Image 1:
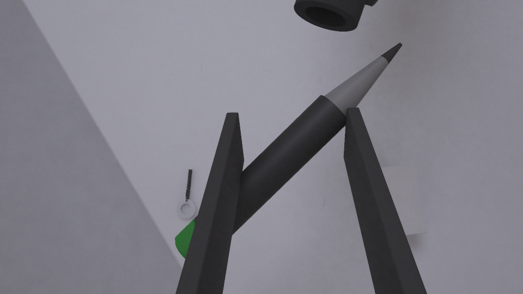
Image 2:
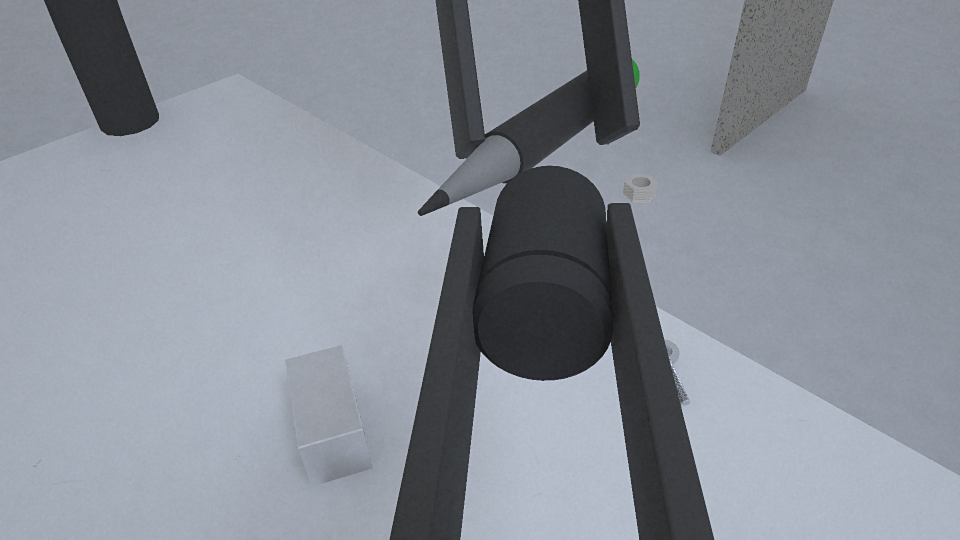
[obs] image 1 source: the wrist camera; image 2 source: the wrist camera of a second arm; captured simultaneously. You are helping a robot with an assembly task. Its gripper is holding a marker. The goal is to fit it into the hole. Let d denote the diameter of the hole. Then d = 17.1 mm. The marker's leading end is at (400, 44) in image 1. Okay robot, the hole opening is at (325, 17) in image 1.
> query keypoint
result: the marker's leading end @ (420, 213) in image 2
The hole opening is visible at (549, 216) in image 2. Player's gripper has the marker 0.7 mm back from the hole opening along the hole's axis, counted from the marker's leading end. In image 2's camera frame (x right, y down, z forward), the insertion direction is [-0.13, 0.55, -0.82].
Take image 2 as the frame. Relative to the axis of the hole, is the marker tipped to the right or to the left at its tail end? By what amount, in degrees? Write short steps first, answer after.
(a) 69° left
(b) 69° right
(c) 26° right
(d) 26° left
Leading end at (420, 213)
50 mm back along its center line: (524, 140)
If it were straight, that would be at (452, 135)
The difference has a component of 71.7 px to the right
At about 3.32 px/mm, that's 71.7 / 3.32 = 21.6 mm
Its tail end leans asin(21.6 / 50) = 26° that way, so its leading end points to the left
Answer: c
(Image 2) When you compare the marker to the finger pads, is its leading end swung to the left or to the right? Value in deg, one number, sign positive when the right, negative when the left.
-47
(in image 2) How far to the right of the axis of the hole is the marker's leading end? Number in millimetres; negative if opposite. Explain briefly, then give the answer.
Leading end at (420, 213), hole at (549, 216)
Gap along the axis ≈ 0.7 mm
Pushed straight in, it lands at (419, 214)
Its miss has a component of 126.7 px to the left
Scale that way ≈ 4.16 px/mm
Offset = 126.7 / 4.16 = 30.5 mm
Answer: -30.5
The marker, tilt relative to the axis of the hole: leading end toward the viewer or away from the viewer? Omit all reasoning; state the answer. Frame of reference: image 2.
away
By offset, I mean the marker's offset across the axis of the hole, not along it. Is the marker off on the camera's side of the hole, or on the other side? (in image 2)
the other side
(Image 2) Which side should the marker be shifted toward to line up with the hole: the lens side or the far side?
the lens side
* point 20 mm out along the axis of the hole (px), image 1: (308, 65)
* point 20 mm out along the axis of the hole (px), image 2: (552, 179)
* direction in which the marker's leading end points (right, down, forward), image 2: [-0.56, 0.49, -0.67]
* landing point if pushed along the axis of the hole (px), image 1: (401, 42)
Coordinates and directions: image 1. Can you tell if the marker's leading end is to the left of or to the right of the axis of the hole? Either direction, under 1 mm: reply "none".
right
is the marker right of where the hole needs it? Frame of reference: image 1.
yes
